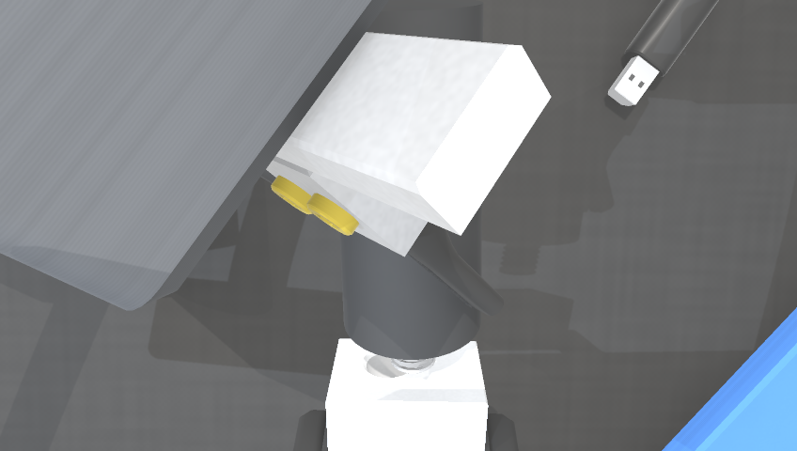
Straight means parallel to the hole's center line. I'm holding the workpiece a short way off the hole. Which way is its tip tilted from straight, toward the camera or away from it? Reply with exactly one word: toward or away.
away

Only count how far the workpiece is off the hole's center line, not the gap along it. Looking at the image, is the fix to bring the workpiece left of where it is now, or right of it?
The fix is to bring it left.

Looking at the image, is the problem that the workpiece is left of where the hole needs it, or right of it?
It's right of it.

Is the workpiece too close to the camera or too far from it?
Too close

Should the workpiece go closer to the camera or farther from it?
Farther

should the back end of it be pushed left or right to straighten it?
right

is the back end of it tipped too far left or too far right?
left
